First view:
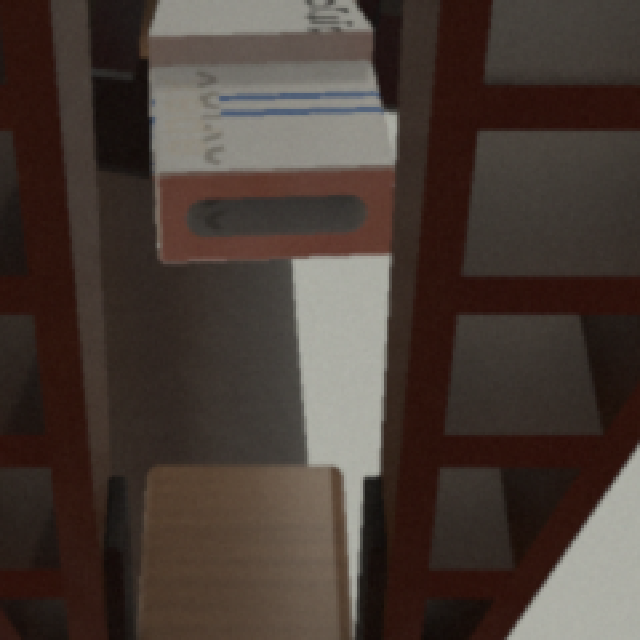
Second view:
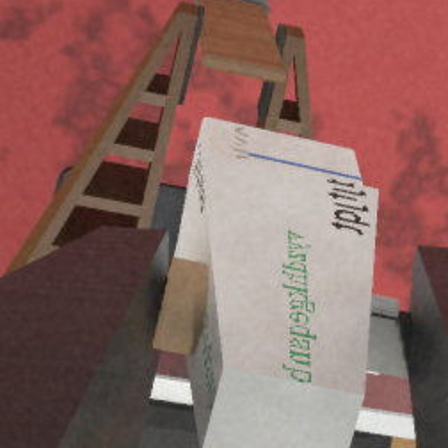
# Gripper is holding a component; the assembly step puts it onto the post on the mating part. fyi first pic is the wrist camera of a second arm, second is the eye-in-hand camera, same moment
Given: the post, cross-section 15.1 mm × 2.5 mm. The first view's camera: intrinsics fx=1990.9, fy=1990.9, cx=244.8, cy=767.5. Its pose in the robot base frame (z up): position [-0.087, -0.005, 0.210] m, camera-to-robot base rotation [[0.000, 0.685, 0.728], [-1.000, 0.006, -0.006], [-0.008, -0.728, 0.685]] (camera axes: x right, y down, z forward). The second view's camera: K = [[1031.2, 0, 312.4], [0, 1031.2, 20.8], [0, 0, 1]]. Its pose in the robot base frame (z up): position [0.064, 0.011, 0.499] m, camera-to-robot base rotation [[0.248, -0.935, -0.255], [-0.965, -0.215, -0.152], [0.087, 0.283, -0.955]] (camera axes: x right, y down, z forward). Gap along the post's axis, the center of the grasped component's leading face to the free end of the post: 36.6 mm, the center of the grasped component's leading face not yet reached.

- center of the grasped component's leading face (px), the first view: (276, 216)
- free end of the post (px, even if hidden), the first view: (245, 473)
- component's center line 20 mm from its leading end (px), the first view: (262, 115)
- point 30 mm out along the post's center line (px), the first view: (245, 278)
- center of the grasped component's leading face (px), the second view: (272, 162)
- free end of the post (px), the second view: (244, 69)
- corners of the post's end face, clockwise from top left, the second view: (206, 58), (283, 74), (281, 81), (204, 65)
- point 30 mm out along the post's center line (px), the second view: (254, 125)
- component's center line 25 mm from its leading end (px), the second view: (275, 239)
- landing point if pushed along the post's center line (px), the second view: (256, 87)
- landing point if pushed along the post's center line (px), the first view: (282, 445)
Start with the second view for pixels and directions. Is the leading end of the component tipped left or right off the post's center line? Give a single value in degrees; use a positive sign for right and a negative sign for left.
3
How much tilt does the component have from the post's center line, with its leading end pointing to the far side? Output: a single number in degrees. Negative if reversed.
1
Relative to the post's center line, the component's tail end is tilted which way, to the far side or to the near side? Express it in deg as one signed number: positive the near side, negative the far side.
1
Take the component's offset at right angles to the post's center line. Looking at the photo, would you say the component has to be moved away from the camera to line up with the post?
No
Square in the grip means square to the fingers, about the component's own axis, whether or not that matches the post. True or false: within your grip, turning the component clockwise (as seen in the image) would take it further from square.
True
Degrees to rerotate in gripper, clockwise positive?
-11°
